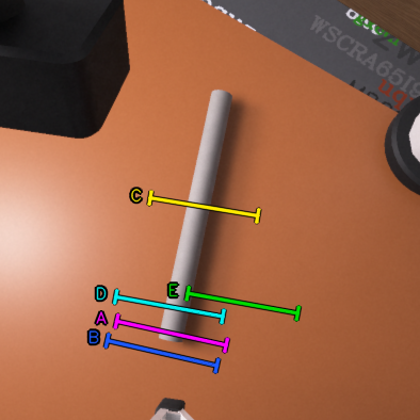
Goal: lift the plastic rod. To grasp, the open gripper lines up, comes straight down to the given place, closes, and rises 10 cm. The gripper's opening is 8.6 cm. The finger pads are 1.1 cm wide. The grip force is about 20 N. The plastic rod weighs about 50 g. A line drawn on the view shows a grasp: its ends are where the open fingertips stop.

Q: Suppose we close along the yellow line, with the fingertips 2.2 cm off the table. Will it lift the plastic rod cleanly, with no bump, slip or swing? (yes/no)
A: no
